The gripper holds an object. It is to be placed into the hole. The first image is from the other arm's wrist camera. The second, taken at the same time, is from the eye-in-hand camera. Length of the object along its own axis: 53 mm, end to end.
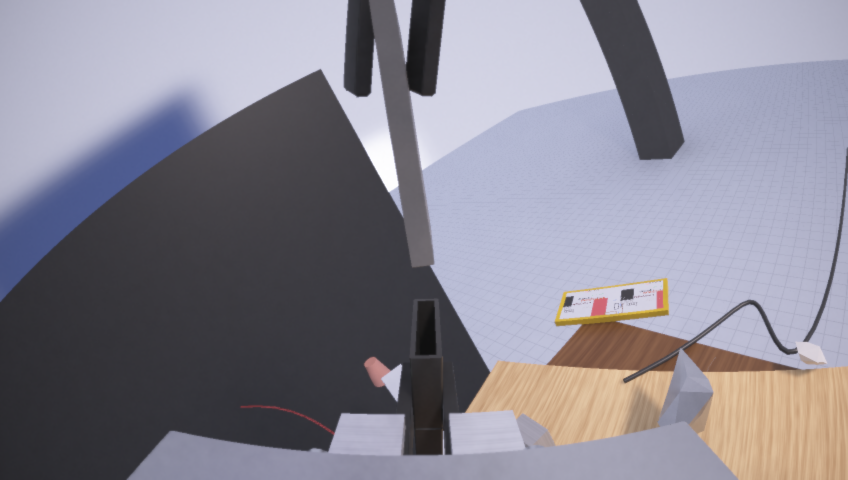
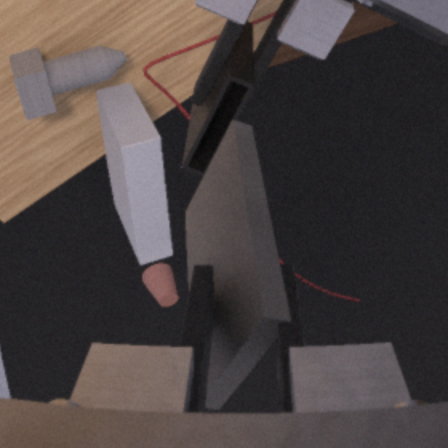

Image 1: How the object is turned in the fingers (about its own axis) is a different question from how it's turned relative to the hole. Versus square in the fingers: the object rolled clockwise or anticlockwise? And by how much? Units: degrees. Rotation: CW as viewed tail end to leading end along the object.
25° clockwise

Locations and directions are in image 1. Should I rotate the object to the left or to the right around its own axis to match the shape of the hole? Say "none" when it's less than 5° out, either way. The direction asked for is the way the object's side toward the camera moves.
none

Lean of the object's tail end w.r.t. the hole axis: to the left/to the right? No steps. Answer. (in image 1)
left

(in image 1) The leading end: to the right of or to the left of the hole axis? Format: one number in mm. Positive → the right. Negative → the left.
0

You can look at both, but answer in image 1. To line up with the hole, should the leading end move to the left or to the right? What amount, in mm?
0 mm

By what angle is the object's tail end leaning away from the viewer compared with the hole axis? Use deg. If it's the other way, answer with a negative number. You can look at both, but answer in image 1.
+1

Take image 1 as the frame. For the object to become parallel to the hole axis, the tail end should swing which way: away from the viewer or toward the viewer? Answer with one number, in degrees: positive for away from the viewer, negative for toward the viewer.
-1

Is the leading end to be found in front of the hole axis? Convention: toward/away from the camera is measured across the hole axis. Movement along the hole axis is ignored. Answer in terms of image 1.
yes

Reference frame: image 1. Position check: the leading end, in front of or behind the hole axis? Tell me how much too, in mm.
2 mm in front
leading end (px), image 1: [423, 245]
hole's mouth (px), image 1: [426, 324]
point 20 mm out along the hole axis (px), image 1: [423, 252]
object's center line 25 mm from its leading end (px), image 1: [406, 138]
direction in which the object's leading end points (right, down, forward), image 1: [0.15, 0.94, 0.30]
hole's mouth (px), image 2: [216, 128]
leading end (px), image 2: [216, 170]
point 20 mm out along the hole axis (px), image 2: [212, 172]
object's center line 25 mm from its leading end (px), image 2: [225, 248]
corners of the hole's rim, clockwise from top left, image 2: [230, 80], [248, 87], [203, 172], [187, 166]
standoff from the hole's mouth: 22 mm
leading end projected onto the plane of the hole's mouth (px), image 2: [220, 121]
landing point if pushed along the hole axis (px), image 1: [425, 329]
